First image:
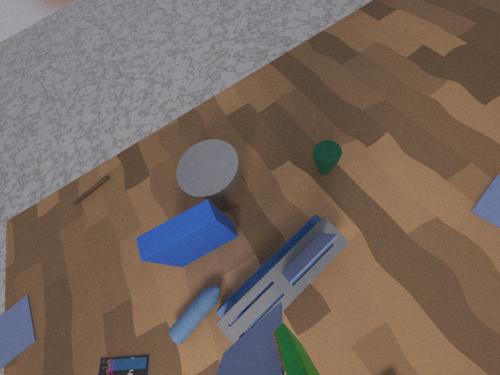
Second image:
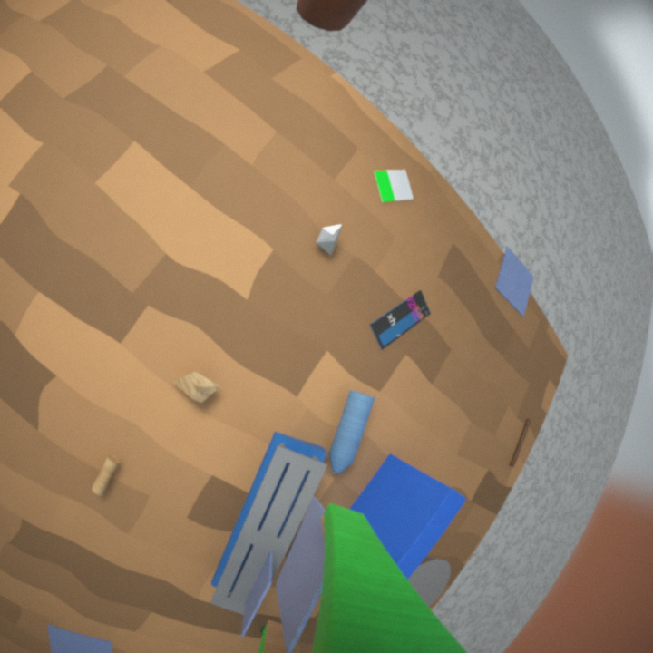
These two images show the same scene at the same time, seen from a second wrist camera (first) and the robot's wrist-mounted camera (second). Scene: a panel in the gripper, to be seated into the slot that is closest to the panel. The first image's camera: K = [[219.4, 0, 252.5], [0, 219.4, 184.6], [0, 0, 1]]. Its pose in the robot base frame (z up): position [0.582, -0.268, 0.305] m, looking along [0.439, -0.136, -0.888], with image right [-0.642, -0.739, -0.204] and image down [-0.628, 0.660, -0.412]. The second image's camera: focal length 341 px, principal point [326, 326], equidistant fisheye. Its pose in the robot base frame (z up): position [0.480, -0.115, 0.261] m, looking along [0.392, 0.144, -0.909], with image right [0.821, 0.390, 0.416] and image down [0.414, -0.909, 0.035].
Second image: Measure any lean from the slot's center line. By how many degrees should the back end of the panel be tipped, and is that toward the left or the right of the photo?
5°, toward the left.
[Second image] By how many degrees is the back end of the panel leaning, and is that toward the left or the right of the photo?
5°, toward the right.
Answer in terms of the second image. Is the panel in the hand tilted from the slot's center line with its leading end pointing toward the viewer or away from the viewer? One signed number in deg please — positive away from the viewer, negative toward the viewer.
9
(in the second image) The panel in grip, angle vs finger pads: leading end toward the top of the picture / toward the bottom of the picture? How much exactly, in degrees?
10° down
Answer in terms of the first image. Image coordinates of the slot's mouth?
[251, 303]
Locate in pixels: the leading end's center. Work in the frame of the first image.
[252, 328]
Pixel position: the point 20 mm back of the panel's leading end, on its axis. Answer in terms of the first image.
[249, 344]
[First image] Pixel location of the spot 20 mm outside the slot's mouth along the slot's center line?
[251, 310]
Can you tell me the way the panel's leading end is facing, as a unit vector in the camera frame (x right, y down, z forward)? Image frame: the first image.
[0.12, 0.06, 0.99]
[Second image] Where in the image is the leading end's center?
[295, 542]
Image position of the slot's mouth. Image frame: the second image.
[292, 505]
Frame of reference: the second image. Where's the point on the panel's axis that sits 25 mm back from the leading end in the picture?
[300, 557]
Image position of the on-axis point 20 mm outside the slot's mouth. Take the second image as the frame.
[293, 516]
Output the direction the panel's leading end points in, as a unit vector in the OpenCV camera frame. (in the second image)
[-0.19, 0.26, 0.95]
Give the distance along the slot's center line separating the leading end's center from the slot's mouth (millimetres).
57.4
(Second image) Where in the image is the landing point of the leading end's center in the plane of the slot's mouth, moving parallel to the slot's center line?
[292, 505]
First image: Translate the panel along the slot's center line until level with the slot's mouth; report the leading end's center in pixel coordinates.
[251, 303]
